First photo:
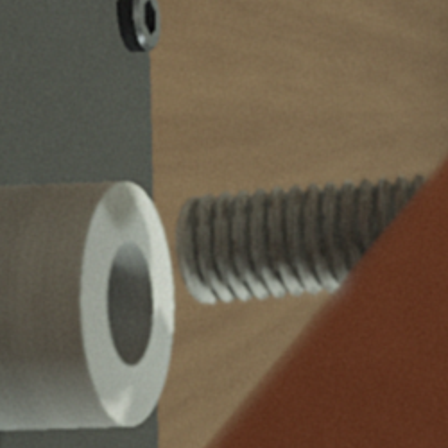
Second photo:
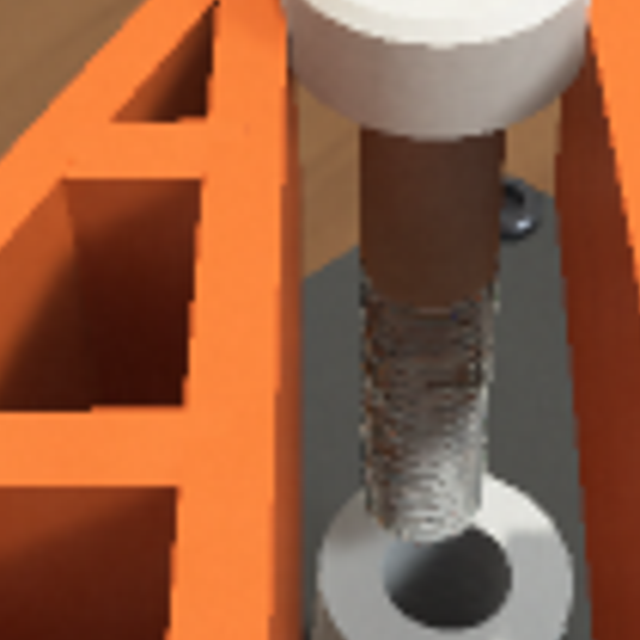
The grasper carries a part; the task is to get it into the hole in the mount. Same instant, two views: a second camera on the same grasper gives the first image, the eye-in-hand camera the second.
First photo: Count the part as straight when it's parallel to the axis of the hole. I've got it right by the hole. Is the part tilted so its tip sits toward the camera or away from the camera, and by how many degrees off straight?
Tip away from the camera, 4°
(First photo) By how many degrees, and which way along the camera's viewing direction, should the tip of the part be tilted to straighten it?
4° toward the camera
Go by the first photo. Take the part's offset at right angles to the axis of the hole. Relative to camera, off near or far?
Far
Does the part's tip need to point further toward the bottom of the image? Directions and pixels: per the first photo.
No
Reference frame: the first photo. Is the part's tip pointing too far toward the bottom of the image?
Yes
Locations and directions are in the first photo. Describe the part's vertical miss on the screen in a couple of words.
Too far up
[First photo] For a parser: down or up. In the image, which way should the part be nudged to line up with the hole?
down
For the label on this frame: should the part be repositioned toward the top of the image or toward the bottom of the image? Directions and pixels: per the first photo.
Bottom
